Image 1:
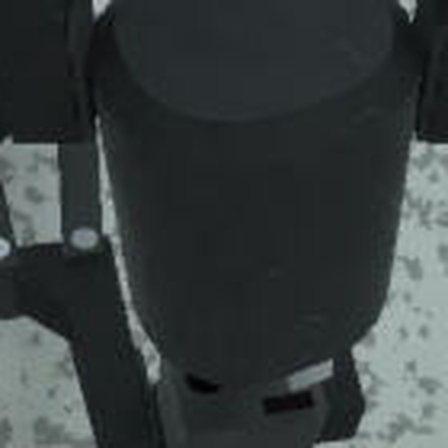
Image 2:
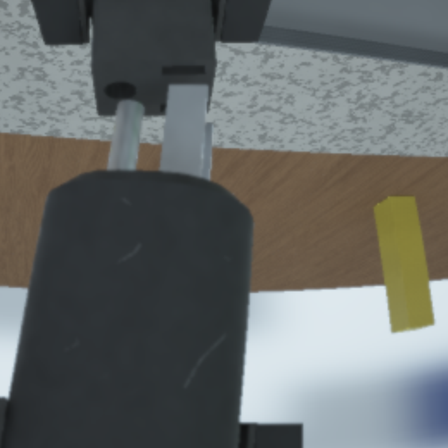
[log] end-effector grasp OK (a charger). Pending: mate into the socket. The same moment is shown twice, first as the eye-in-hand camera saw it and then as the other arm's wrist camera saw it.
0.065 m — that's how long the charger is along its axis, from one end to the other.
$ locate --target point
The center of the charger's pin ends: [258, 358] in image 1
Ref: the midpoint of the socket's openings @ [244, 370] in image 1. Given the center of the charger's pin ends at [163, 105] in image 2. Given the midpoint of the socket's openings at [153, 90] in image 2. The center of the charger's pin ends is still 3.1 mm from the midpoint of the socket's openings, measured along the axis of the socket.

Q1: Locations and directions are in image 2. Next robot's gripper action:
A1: Swing the charger's rear end 8 degrees to the right, pivoting on its leading end. Roll it 10 degrees clockwise, as seen from its rear end. Move the charger 2 mm to the left. Then guide it straight in.
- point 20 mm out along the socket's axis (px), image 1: [262, 293]
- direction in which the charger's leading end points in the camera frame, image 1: [0.05, 0.62, 0.79]
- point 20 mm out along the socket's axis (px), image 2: [156, 195]
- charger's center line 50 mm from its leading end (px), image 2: [126, 399]
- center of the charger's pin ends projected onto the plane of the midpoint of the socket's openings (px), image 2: [163, 90]
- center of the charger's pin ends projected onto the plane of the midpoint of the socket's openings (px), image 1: [255, 369]
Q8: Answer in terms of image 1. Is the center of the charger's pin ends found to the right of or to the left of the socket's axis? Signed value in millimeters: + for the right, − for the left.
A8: +2
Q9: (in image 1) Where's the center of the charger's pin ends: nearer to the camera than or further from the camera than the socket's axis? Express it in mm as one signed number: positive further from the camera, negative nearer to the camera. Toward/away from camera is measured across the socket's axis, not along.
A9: +1
